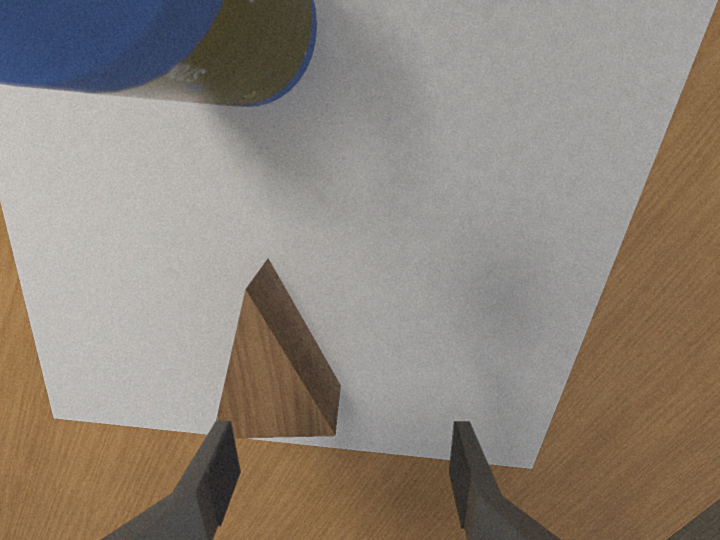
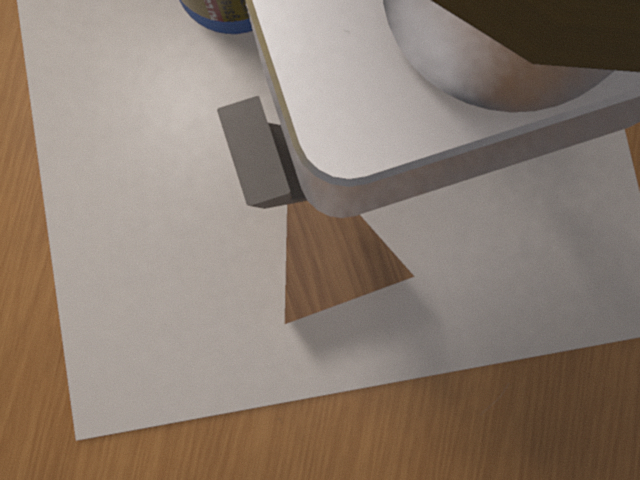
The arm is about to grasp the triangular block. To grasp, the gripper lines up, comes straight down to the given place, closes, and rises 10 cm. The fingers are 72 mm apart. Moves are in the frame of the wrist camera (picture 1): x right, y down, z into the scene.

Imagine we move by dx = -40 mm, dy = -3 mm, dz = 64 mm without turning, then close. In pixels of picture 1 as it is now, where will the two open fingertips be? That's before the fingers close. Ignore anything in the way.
(199, 381) and (340, 381)

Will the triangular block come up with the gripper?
Yes

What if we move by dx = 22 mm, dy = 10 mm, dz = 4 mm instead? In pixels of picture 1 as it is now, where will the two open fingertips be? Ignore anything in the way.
(302, 469) and (512, 470)

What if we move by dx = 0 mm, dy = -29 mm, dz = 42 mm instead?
(267, 339) and (428, 338)

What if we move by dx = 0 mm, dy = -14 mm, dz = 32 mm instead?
(261, 377) and (432, 377)

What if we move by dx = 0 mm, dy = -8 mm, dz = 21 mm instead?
(253, 402) and (437, 402)
